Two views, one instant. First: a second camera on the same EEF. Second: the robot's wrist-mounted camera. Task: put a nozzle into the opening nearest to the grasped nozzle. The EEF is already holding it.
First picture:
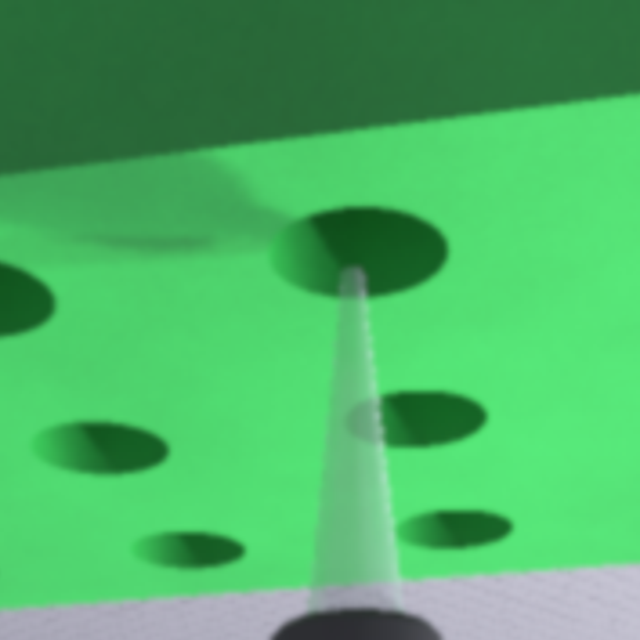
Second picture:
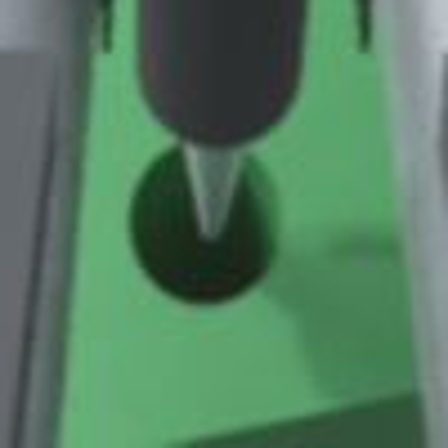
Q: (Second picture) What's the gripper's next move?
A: It's lined up and straight, so slide it straight in.
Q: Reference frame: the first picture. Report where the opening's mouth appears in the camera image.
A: (358, 255)
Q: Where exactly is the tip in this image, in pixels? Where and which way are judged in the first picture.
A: (352, 272)
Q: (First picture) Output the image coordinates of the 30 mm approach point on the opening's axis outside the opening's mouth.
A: (361, 579)
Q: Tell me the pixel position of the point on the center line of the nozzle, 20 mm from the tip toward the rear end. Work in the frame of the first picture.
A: (354, 492)
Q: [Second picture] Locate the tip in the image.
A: (212, 229)
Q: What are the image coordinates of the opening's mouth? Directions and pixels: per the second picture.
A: (205, 218)
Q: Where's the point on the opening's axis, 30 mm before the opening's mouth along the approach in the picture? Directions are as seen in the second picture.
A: (211, 72)
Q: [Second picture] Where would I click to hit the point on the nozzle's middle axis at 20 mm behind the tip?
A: (216, 133)
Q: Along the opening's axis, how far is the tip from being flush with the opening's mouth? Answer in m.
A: 0.003 m
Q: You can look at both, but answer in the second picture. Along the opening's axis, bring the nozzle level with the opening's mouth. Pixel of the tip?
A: (211, 241)
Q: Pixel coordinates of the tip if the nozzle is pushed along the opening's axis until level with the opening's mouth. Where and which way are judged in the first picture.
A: (351, 242)
